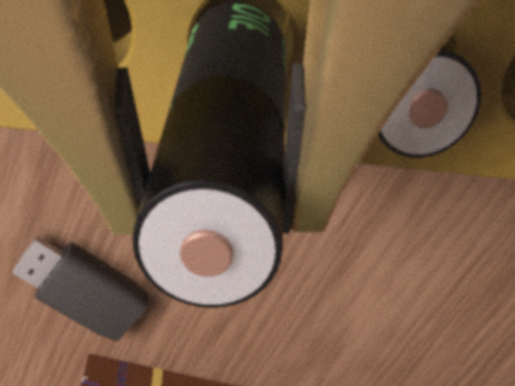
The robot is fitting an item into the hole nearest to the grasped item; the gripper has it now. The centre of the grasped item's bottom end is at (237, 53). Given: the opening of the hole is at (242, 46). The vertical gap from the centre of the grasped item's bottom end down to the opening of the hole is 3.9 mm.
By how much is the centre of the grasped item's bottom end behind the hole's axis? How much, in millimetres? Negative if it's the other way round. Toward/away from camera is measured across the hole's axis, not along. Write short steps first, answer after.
Tip at (237, 53), hole at (242, 46)
Gap along the axis ≈ 3.9 mm
Pushed straight in, it lands at (236, 47)
Its miss has a component of 0.7 px away from the viewer
Scale that way ≈ 5.52 px/mm
Offset = 0.7 / 5.52 = 0.1 mm
Answer: 0.1
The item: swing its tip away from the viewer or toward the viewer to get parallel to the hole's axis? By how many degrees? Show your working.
If it were straight, the item would be seen about 16° from end-on
It's seen about 20° from end-on
Its back end leans 20 - 16 = 4° away from the viewer, so its tip points toward the viewer
Answer: Away, 4°
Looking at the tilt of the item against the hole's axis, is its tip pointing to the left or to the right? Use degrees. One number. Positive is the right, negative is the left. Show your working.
Tip at (237, 53)
50 mm back along its center line: (216, 188)
If it were straight, that would be at (243, 168)
The difference has a component of 28.3 px to the left
At about 7.42 px/mm, that's 28.3 / 7.42 = 3.8 mm
Its back end leans asin(3.8 / 50) = 4° that way, so its tip points to the right
Answer: 4
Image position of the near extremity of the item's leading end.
(233, 1)
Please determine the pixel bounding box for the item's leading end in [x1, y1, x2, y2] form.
[188, 0, 286, 101]
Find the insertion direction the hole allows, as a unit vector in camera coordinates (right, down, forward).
[-0.01, -0.64, 0.76]
